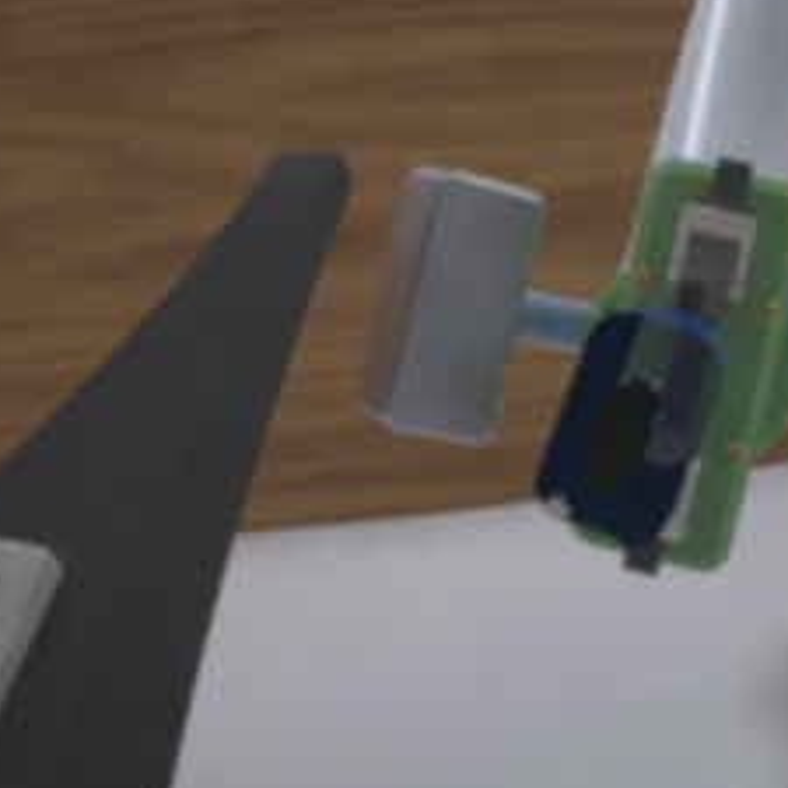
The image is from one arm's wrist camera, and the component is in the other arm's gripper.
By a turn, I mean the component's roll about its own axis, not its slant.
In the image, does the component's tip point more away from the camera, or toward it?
toward
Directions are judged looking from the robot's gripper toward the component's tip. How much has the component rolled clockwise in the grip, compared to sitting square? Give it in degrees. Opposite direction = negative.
-7
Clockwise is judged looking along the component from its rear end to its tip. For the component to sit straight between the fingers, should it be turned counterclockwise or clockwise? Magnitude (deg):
clockwise, 7°
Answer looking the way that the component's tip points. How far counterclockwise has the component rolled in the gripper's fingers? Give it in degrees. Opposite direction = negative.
7
